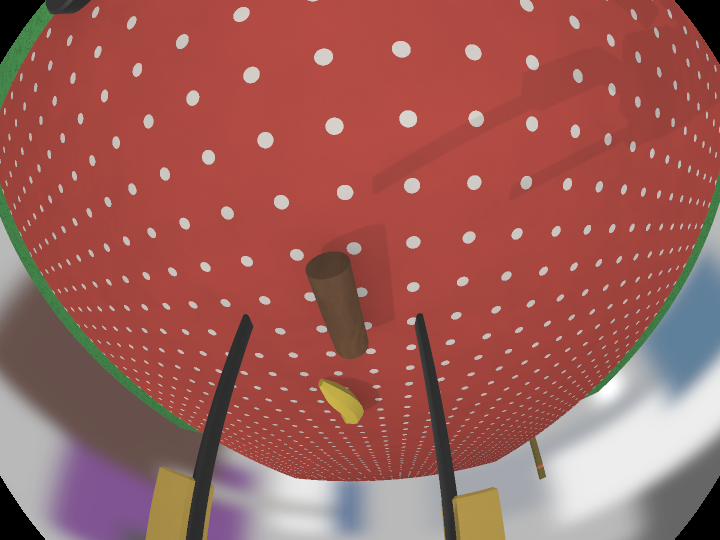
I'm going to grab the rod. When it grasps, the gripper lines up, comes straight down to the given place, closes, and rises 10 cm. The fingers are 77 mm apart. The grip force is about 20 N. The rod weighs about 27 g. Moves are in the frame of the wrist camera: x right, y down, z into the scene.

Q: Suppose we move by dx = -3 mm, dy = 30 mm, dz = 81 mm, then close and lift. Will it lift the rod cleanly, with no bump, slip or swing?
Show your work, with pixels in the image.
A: Open fingertips: (290, 338) and (388, 337)
Their height above the table: 13 mm
Way in: clear.
The fingers overlap it by 14 mm from their tips.
Width at the pads: 27 mm
Once gripped, the pads press on it head-on.
Weight: about 27 g
Center of mass: (341, 311), 33 mm horizontally from the middle of where it's gripped
The pads can hold that.
Answer: Yes

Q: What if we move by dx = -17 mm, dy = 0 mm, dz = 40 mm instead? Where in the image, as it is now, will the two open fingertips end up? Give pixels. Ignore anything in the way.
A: (252, 307) and (373, 307)

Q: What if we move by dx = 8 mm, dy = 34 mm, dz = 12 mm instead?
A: (278, 377) and (422, 376)
